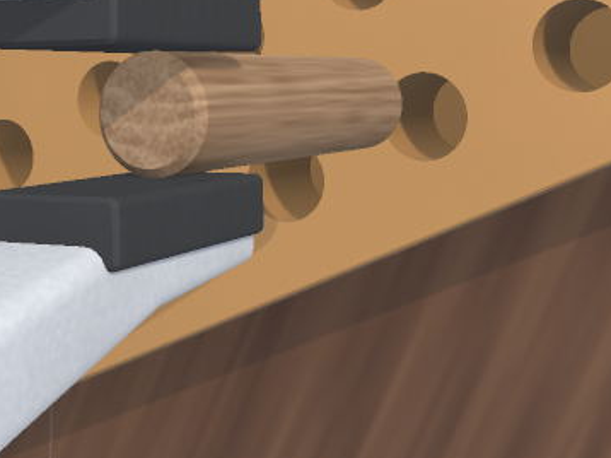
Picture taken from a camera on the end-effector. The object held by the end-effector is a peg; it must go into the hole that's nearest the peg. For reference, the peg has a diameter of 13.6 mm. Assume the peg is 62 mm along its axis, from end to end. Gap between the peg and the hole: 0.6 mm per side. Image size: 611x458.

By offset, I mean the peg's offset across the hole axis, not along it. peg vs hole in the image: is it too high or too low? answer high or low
high
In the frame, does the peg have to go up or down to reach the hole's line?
It has to go down in the frame.
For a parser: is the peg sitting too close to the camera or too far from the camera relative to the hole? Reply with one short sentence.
It is too far from the camera.
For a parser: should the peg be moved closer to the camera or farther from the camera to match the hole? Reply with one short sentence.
It should be moved closer to the camera.
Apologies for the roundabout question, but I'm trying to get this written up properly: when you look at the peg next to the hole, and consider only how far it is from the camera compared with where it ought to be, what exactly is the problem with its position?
It's too far from the camera
